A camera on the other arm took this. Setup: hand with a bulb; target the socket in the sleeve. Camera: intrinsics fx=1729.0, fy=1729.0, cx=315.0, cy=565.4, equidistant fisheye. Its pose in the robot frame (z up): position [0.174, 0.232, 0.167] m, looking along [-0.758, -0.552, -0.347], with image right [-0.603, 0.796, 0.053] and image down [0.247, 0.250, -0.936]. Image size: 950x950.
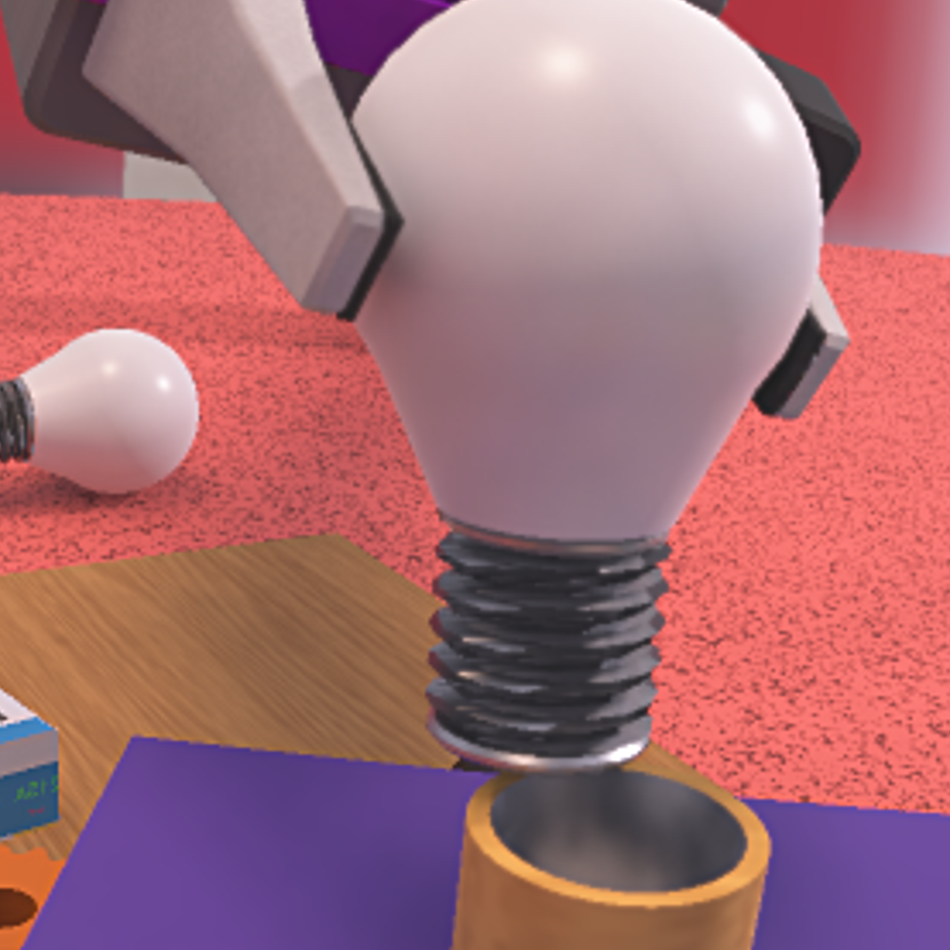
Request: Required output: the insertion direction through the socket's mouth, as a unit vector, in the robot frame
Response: [0.00, 0.00, -1.00]

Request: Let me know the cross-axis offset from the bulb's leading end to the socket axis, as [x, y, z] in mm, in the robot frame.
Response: [7.6, 14.9, 0.0]

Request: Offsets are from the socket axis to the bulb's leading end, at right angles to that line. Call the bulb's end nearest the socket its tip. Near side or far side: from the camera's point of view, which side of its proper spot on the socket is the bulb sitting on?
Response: Far side

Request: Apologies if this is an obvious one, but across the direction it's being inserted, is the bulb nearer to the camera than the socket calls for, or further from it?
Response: further

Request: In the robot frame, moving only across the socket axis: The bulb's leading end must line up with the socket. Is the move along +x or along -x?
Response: +x

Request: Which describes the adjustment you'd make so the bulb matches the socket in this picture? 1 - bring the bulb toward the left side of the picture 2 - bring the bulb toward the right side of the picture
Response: 2

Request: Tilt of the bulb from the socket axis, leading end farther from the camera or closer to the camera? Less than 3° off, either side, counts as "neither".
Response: closer

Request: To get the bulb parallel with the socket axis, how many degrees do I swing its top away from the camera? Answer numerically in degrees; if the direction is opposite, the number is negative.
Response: -4

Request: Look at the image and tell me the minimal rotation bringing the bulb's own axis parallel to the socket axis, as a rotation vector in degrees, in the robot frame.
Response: [-3, 3, 0]

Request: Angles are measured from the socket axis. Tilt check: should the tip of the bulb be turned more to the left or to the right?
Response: left
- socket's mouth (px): (618, 826)
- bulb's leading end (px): (537, 735)
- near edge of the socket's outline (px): (613, 891)
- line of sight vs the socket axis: 62°
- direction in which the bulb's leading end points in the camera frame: [-0.04, 0.96, 0.28]
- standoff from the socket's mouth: 3 mm
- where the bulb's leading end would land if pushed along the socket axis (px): (534, 759)
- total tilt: 4°
